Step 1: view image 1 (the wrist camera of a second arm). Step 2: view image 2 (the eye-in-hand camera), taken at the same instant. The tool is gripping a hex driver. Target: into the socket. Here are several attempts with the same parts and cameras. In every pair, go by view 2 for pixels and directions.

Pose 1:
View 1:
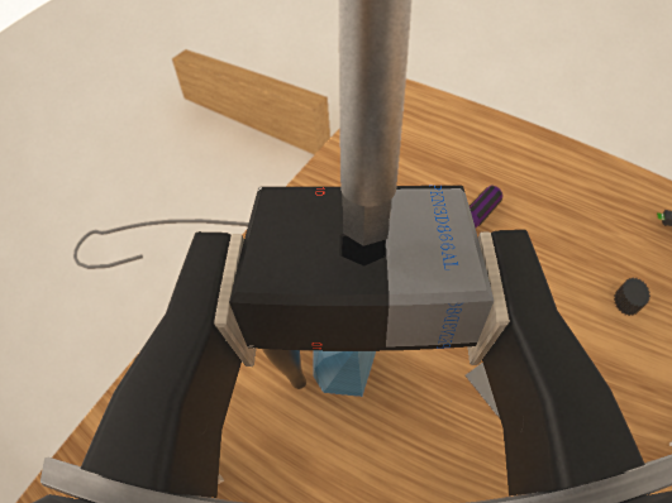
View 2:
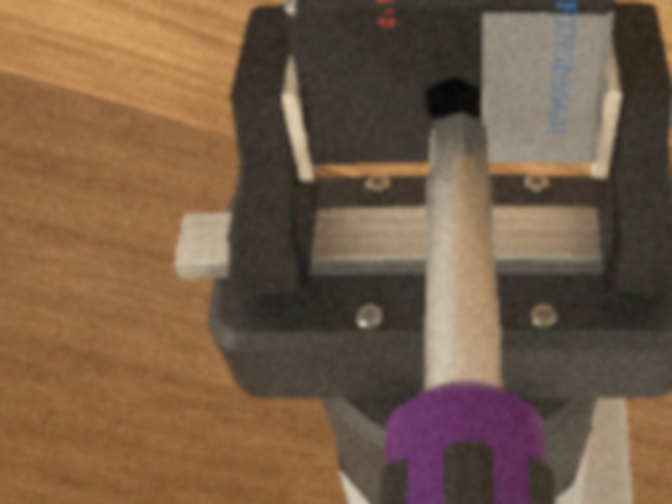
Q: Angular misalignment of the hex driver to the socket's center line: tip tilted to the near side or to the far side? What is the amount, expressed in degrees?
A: near side, 2°
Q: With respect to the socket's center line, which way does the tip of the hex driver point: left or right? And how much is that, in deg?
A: left, 1°
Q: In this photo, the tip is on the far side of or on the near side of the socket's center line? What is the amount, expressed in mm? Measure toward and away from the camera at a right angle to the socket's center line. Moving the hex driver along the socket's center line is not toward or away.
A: far side, 1 mm

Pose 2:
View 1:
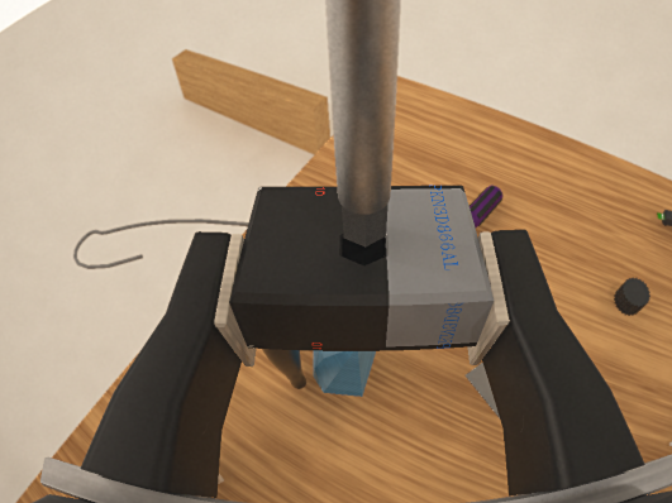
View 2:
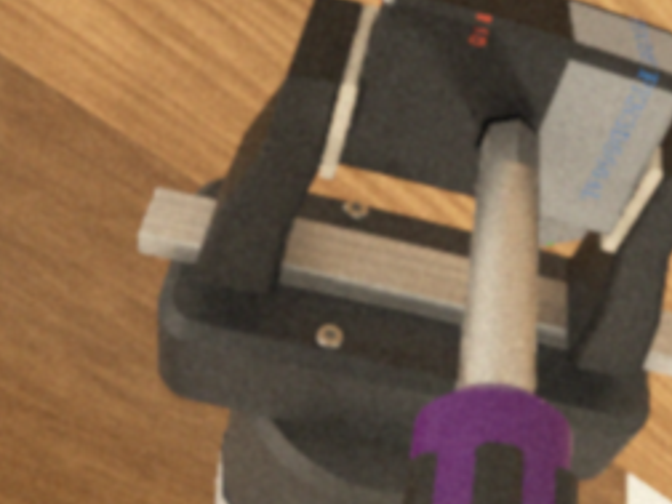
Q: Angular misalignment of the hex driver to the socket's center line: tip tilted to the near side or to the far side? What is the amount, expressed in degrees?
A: near side, 7°
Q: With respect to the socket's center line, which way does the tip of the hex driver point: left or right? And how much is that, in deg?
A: right, 3°
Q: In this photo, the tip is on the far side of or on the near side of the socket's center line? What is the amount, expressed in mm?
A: near side, 2 mm

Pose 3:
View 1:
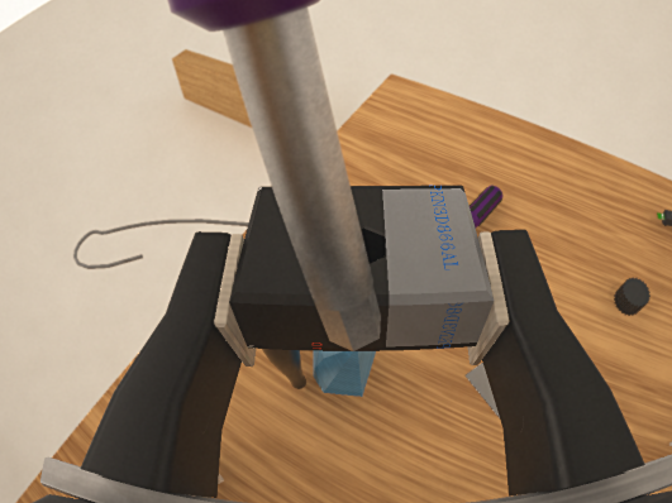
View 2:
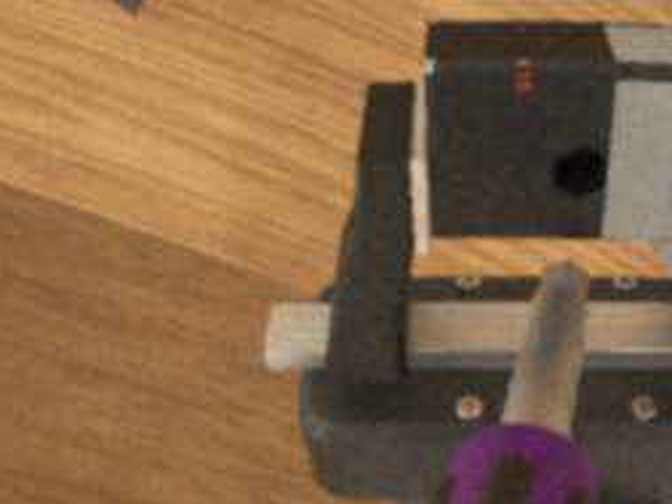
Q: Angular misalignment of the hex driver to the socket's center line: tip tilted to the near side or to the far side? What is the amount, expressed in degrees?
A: far side, 10°
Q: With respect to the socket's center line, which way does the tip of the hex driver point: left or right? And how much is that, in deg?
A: right, 9°
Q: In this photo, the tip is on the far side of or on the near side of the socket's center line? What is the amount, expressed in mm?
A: far side, 19 mm

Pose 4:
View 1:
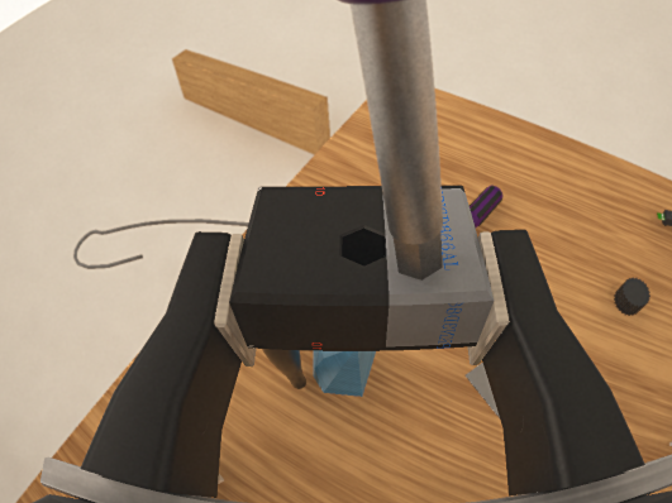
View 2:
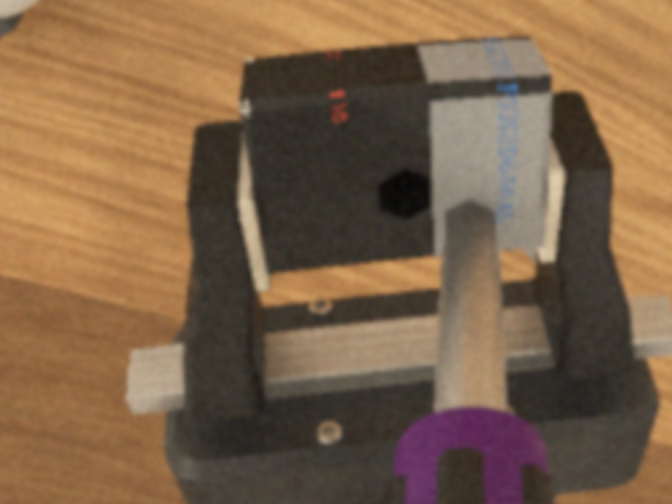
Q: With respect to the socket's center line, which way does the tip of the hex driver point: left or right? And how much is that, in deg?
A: right, 9°
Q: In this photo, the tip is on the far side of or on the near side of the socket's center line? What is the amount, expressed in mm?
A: far side, 7 mm

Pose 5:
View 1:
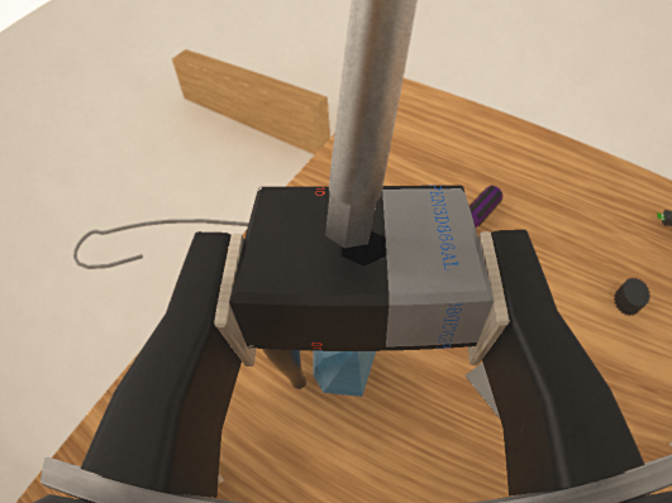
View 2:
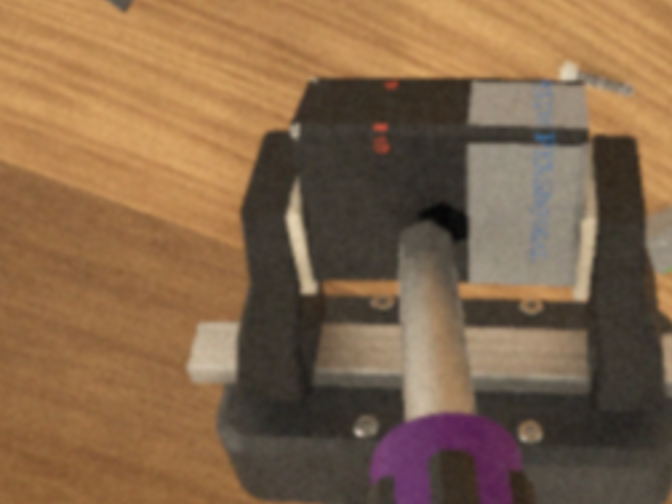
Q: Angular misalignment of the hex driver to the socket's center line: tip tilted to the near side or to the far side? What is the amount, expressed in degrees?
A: far side, 6°
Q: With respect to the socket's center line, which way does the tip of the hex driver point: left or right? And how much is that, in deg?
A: left, 7°
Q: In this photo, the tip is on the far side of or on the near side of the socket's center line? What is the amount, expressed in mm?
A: far side, 1 mm
